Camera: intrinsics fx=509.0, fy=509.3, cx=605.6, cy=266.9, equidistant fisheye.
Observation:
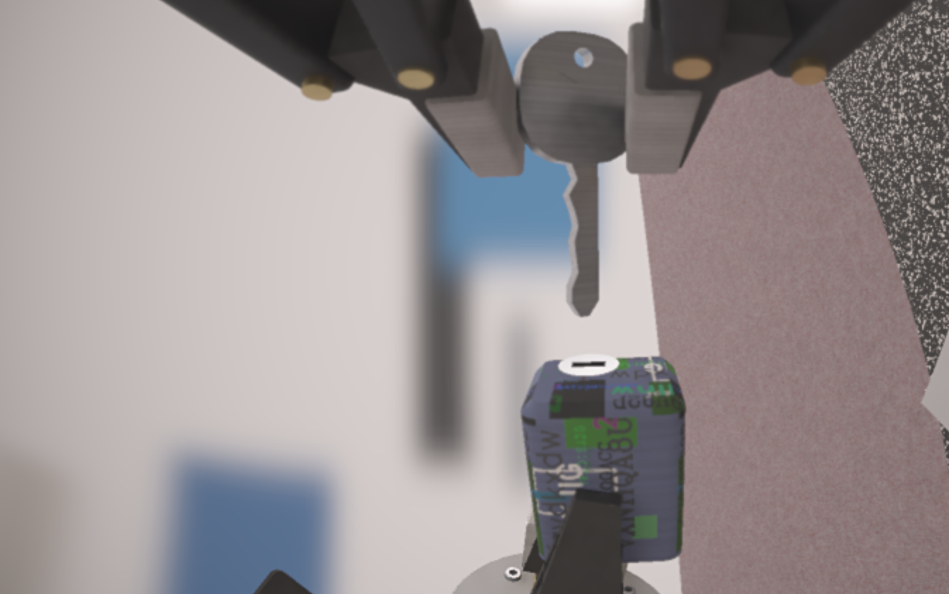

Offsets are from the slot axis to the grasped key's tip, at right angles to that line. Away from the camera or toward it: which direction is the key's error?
Toward the camera.
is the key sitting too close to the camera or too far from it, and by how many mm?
too close to the camera, 2.1 mm
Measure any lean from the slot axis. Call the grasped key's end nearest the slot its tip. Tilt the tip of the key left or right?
Right
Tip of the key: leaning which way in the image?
Left
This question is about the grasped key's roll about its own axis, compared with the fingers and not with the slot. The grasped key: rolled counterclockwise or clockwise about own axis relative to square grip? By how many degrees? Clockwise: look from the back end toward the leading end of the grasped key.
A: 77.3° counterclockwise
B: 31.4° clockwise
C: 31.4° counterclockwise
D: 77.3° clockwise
C
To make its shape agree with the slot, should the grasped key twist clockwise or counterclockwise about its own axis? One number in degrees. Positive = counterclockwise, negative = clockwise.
-31.4
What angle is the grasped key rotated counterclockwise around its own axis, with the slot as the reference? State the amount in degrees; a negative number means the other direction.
31.4
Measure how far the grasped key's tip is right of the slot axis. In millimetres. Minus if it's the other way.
-0.8
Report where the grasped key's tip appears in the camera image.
[582, 315]
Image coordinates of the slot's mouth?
[588, 364]
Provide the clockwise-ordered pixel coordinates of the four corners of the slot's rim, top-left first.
[572, 362], [606, 361], [605, 366], [570, 367]
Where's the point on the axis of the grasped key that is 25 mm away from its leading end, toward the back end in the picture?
[580, 188]
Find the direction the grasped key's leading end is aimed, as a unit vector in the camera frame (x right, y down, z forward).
[0.01, 0.99, 0.14]
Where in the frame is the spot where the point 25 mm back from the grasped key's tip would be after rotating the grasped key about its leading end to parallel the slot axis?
[575, 188]
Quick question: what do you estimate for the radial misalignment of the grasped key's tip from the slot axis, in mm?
2.2
